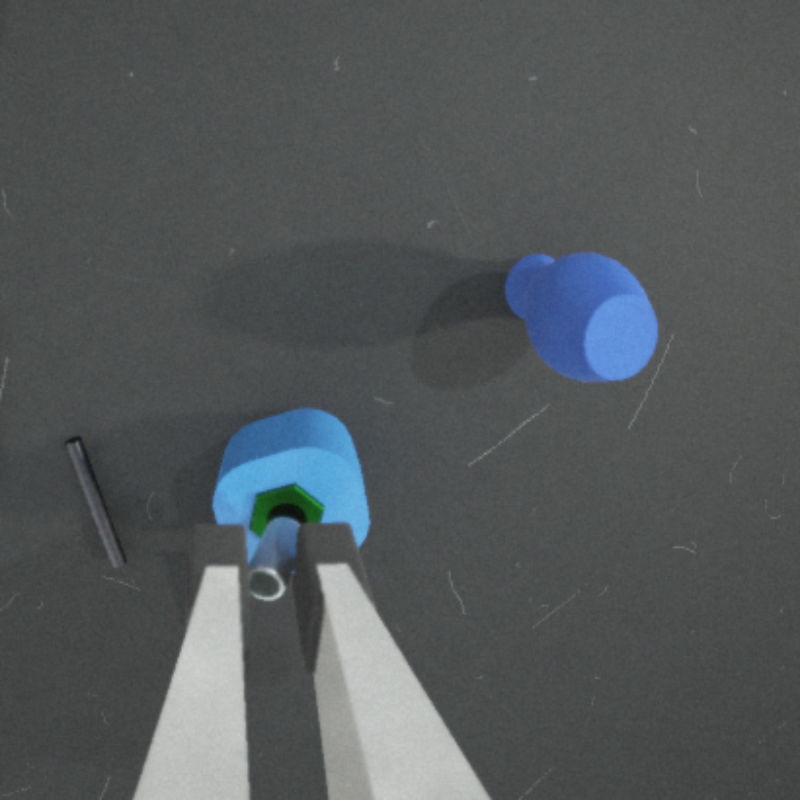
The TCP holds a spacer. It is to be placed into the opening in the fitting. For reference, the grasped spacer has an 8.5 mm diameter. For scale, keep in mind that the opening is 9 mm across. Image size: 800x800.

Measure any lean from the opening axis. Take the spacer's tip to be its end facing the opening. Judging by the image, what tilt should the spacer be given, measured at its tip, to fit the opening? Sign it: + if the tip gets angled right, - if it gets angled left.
-13°
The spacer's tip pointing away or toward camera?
toward
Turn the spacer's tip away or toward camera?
away
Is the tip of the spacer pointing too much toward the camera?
Yes
